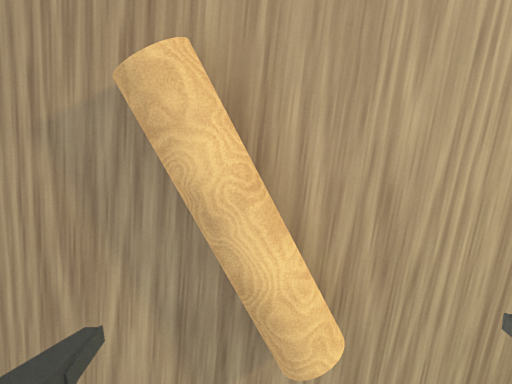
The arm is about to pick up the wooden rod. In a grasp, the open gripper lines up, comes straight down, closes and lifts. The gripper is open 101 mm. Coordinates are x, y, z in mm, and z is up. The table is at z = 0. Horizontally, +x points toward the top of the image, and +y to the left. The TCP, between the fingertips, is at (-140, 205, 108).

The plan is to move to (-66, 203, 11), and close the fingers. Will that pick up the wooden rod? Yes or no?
No
